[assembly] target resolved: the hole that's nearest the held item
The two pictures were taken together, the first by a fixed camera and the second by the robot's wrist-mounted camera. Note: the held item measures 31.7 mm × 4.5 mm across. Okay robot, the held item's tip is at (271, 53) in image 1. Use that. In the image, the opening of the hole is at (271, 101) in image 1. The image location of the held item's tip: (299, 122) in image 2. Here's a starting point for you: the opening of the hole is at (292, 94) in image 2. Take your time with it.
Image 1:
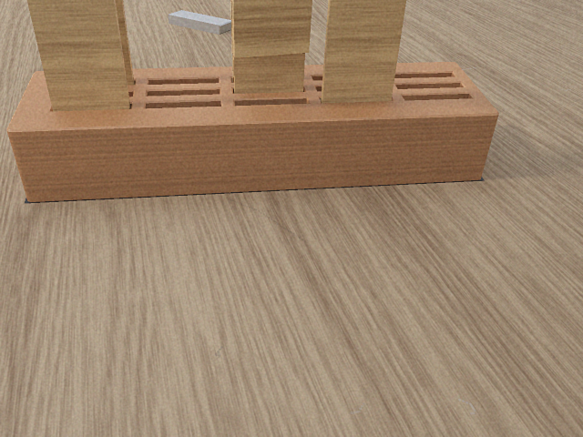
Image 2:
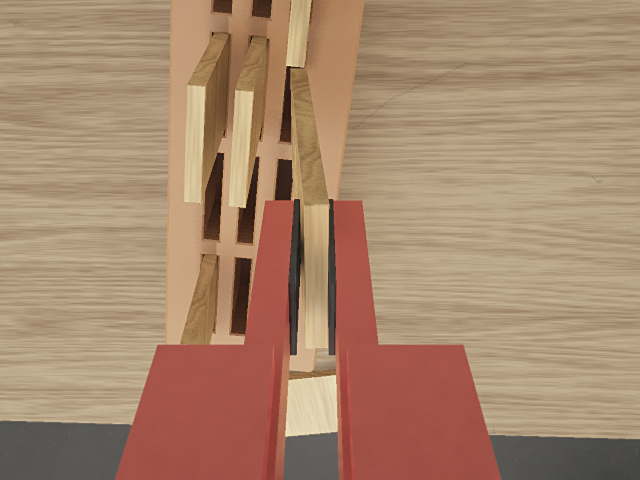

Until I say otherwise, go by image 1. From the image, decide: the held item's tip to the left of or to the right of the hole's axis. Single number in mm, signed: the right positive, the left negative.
-0.5
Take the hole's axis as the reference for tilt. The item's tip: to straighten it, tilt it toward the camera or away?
Toward, by 4°.
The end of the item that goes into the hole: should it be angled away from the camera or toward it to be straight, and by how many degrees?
Toward the camera, 4°
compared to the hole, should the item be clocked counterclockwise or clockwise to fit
clockwise
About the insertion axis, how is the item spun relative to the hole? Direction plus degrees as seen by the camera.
CCW 6°
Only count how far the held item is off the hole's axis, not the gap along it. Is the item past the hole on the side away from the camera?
No
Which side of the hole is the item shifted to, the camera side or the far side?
The camera side, 2.7 mm.
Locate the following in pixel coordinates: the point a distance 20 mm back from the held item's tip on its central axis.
(272, 6)
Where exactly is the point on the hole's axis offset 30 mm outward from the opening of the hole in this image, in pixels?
(272, 35)
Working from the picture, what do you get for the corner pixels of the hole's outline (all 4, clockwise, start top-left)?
(234, 99), (306, 97), (308, 102), (235, 105)
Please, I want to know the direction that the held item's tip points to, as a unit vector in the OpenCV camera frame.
[-0.04, 0.75, 0.66]
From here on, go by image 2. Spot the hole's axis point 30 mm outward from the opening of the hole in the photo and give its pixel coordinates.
(289, 126)
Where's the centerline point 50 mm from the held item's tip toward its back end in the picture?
(307, 197)
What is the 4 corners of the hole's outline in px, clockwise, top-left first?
(288, 41), (307, 43), (296, 143), (279, 142)
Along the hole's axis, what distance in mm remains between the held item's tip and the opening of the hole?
23.5 mm
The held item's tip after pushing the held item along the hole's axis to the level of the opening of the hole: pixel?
(300, 97)
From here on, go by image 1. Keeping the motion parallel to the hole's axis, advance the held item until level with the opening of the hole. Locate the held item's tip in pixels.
(270, 103)
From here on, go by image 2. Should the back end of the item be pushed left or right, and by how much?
Left, 4°
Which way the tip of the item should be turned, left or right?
It should be turned to the right.
